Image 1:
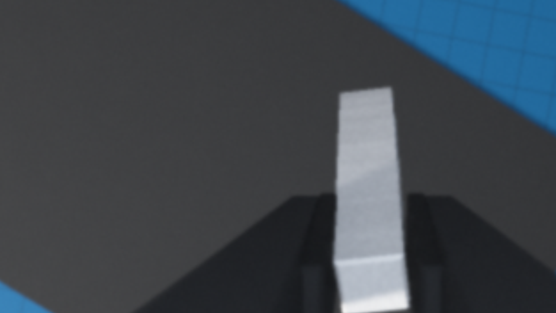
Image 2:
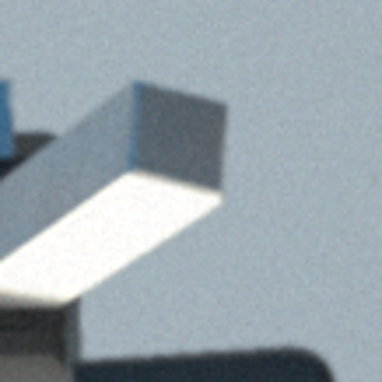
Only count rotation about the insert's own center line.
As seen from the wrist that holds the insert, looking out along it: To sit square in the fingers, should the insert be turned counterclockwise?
No

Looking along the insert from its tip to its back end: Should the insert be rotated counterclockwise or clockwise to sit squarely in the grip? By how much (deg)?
7.0° counterclockwise
